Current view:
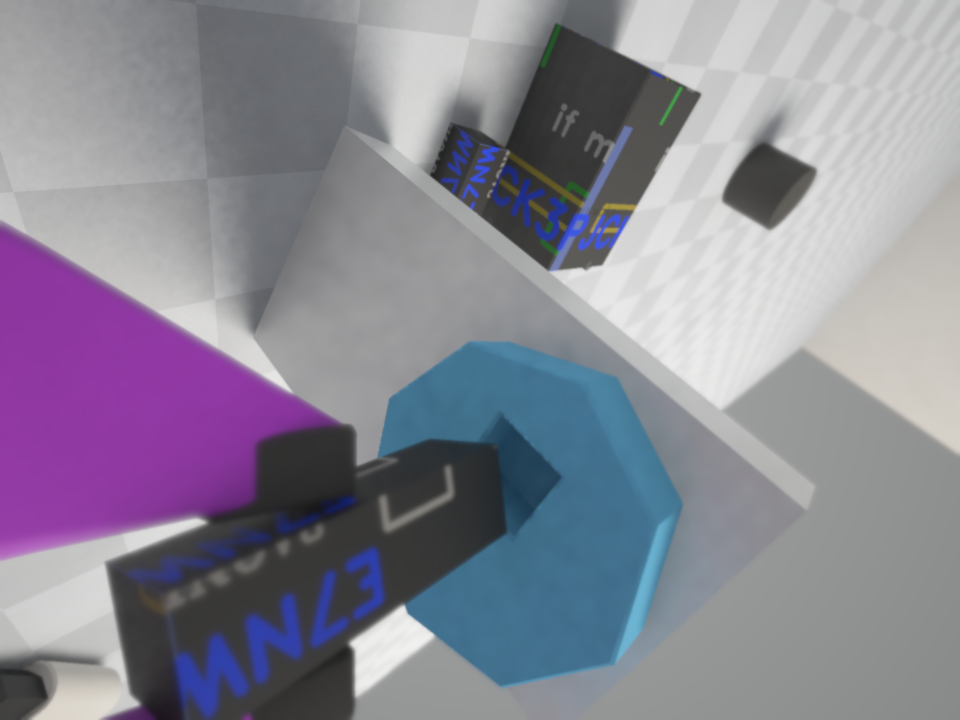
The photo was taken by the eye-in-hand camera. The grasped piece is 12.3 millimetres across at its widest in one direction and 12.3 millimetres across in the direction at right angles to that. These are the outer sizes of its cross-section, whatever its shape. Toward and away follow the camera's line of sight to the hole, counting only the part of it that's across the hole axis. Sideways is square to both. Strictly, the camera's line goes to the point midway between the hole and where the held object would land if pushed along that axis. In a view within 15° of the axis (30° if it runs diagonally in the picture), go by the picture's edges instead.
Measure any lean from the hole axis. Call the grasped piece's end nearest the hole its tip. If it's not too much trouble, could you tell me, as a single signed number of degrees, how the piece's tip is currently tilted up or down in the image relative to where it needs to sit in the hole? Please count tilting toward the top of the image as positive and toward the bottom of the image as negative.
+5.9°

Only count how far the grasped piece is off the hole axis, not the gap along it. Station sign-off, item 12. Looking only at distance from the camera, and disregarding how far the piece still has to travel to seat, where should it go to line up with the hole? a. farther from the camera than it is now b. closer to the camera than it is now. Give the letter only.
b

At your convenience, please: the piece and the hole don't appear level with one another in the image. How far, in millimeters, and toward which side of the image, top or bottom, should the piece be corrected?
Toward the bottom, 0.8 mm

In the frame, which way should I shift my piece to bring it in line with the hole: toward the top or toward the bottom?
bottom

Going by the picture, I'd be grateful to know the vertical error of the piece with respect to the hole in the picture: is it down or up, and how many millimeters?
Up, 0.8 mm

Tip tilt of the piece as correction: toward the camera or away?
As correction, the tip should be tilted 4.7° away from the camera.

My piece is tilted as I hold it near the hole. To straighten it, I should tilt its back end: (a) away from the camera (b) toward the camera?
b

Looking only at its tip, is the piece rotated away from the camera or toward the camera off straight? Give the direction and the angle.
Toward the camera, 4.7°
